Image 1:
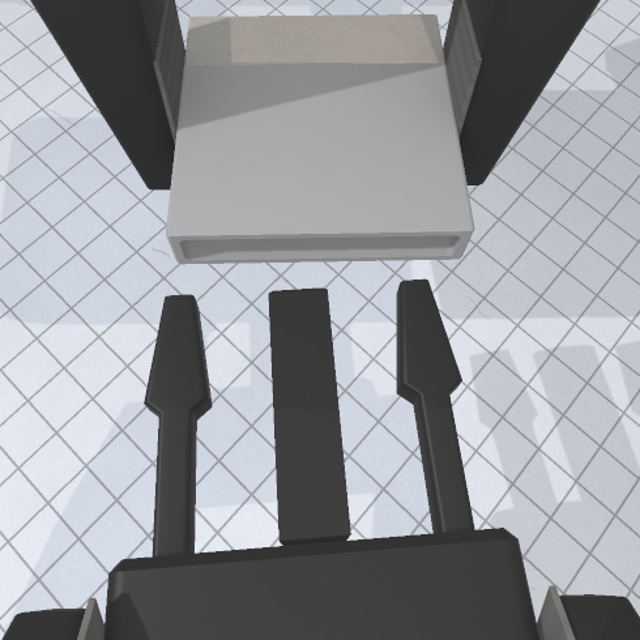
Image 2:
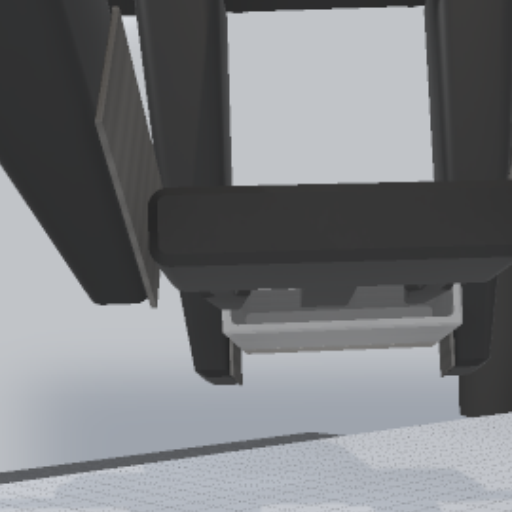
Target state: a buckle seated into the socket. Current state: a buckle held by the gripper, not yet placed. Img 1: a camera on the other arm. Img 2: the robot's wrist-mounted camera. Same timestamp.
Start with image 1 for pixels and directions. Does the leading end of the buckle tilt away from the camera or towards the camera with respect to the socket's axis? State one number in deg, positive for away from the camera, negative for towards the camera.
0
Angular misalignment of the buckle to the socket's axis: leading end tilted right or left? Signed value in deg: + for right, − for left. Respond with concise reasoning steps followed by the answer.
Leading end at (298, 295)
30 mm back along its center line: (319, 600)
If it were straight, that would be at (301, 601)
The difference has a component of 17.3 px right
At about 11.18 px/mm, that's 17.3 / 11.18 = 1.5 mm
Its tail end leans asin(1.5 / 30) = 3° that way, so its leading end points left
Answer: -3
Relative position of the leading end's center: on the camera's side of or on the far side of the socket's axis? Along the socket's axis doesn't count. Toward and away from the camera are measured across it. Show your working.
Leading end at (298, 295), socket at (320, 248)
Gap along the axis ≈ 6.7 mm
Pushed straight in, it lands at (297, 244)
Its miss has a component of 4.1 px towards the camera
Scale that way ≈ 4.11 px/mm
Offset = 4.1 / 4.11 = 1.0 mm
Answer: camera's side
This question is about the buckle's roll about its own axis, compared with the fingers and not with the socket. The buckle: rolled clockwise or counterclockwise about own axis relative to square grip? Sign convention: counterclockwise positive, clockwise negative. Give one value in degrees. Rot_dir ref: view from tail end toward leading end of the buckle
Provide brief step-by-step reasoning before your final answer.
Across its leading end, its midline runs from (167, 304) to (426, 287)
Square in the fingers, that would run from (167, 304) to (426, 287)
So it's rolled about 0°
Answer: 0
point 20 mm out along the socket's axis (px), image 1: (326, 415)
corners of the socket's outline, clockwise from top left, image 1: (178, 240), (462, 235), (453, 256), (185, 260)
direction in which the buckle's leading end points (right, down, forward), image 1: [-0.07, -0.87, 0.49]
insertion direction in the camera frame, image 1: [-0.02, -0.87, 0.49]
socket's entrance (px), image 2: (342, 303)
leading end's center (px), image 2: (323, 291)
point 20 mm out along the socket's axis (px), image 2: (344, 281)
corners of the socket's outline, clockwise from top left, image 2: (229, 291), (452, 282), (454, 315), (231, 325)
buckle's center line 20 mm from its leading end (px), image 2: (331, 264)
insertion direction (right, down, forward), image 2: [-0.02, 0.05, 1.00]
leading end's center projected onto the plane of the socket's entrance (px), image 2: (323, 297)
